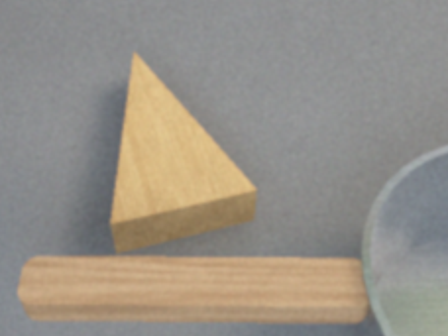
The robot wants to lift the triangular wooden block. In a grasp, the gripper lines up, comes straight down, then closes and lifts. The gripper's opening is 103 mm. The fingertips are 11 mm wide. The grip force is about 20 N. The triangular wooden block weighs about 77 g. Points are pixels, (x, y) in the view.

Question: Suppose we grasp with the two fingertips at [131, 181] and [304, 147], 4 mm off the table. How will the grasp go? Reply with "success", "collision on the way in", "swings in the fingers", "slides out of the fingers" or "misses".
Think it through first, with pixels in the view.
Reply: Way in: a finger hits the triangular wooden block at [129, 163].
Answer: collision on the way in
